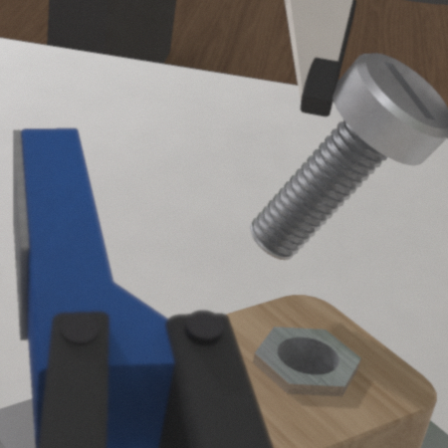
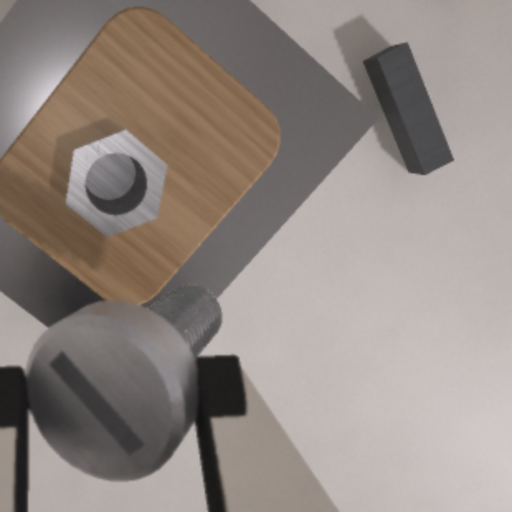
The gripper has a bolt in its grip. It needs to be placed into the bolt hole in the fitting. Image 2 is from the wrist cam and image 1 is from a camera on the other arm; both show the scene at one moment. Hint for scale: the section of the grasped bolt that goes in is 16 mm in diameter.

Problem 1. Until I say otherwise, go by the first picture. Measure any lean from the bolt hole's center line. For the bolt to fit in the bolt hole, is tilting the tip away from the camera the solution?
No

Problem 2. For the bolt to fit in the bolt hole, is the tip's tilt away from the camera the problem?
Yes

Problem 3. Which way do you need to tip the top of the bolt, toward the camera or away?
away

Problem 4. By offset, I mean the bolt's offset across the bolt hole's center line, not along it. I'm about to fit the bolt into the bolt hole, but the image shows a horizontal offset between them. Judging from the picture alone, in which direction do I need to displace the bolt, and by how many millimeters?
Right, 17 mm.

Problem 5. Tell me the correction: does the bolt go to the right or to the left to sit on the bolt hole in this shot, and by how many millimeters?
To the right, 17 millimeters

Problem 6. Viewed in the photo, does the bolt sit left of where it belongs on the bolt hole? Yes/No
Yes

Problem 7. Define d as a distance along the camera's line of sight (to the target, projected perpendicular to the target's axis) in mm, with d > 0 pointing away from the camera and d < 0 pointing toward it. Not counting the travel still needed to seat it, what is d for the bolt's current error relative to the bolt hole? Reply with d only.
33

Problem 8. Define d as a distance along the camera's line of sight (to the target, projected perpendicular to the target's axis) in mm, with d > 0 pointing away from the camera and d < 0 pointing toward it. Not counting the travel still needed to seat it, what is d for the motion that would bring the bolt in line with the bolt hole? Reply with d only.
-33

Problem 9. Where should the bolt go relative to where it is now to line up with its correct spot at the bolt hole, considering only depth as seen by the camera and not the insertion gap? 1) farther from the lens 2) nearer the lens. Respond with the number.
2

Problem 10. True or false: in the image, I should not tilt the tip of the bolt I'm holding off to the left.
True

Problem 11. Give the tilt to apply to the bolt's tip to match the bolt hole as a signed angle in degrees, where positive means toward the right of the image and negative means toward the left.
+27°
